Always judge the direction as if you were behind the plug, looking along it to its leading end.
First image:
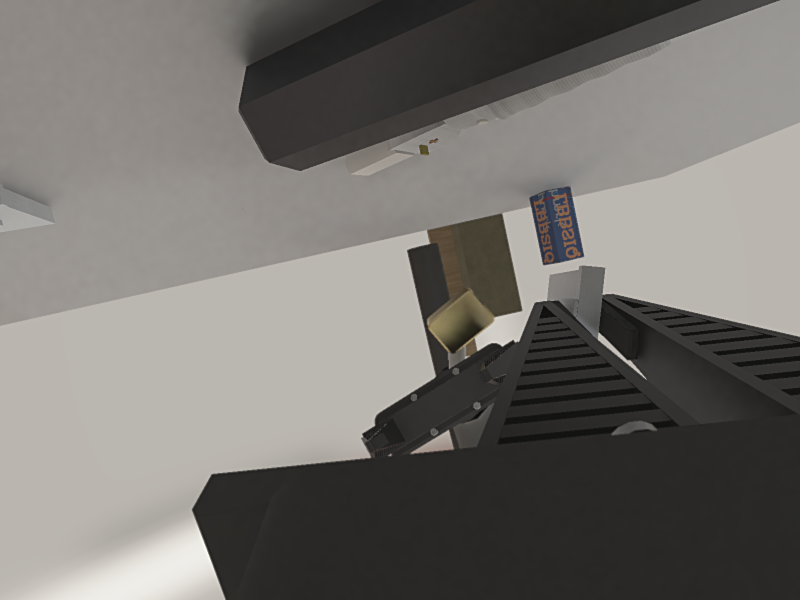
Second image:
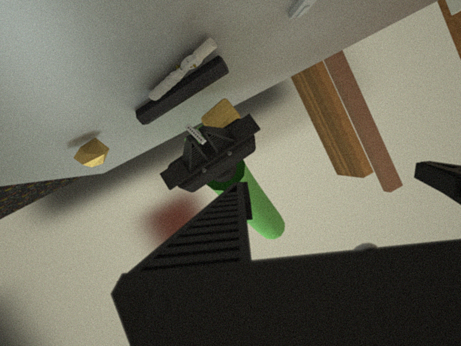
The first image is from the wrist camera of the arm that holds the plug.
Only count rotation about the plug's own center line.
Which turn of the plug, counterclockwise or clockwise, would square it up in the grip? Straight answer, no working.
Counterclockwise
